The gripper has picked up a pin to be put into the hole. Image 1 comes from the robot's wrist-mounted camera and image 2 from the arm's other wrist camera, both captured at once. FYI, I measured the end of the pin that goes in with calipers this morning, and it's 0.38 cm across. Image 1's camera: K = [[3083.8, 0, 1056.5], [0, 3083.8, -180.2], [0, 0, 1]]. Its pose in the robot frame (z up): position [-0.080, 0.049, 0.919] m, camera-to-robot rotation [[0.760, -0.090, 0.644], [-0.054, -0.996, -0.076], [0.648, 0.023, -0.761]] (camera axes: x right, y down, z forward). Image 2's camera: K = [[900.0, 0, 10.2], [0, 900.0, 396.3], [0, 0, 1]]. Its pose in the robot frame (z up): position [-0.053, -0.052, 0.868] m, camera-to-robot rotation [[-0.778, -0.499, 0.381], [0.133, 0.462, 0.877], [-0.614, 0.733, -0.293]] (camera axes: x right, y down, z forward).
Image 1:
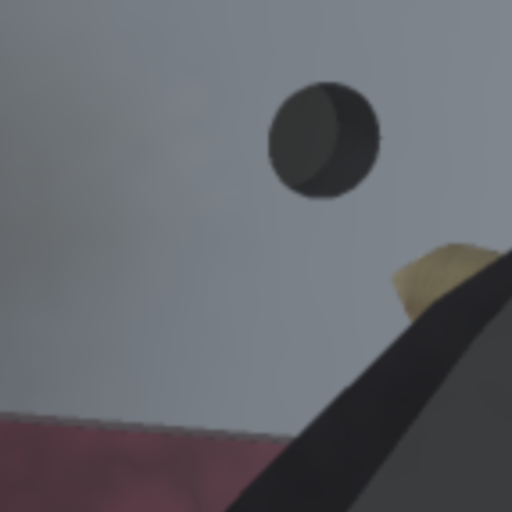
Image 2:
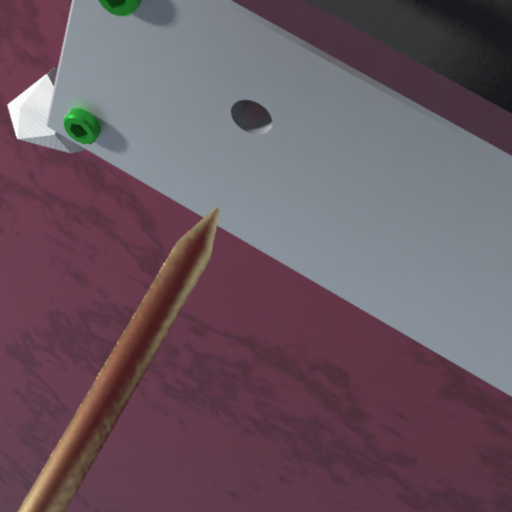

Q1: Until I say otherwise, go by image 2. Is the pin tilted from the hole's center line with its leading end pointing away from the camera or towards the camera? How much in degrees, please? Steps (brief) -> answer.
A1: Leading end at [217, 209]
30 mm back along its center line: [79, 447]
If it were straight, that would be at [73, 442]
The difference has a component of 1.5 px away from the camera
At about 3.17 px/mm, that's 1.5 / 3.17 = 0.5 mm
Its tail end leans asin(0.5 / 30) = 1° that way, so its leading end points towards the camera
Answer: 1 deg towards

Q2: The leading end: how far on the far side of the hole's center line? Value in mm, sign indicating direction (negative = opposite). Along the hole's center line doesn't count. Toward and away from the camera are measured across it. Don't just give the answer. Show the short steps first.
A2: Image 2: leading end at [217, 209], hole at [251, 117]
Image 1: leading end at [398, 278], hole at [324, 140]
Let g be the gap along the axis, d the offset away from image 2's camera, and s the offset to the right in image 2
s ≈ 2.2 mm
In image 2 it looks 9.3 mm out along the axis: 0.77 g + 0.64 d - 0.01 s = 9.3
In image 1 it looks 4.4 mm across the axis (down is positive): -1.0 d + 0.07 s = 4.4
Solving: g = 15.6 mm, d = -4.2 mm
Answer: -4.2

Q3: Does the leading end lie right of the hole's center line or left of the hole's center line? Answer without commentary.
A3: right

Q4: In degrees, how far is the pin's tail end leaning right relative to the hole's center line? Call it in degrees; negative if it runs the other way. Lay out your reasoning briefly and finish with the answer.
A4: Leading end at [217, 209]
30 mm back along its center line: [79, 447]
If it were straight, that would be at [73, 442]
The difference has a component of 7.4 px right
At about 10.62 px/mm, that's 7.4 / 10.62 = 0.7 mm
Its tail end leans asin(0.7 / 30) = 1° that way, so its leading end points left
Answer: 1
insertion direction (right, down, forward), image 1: [-0.56, 0.00, 0.83]
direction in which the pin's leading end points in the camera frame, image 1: [-0.54, 0.02, 0.84]
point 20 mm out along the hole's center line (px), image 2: [169, 247]
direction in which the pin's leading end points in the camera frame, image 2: [0.50, -0.81, 0.29]
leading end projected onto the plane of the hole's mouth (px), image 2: [282, 104]
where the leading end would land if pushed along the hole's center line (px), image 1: [256, 232]
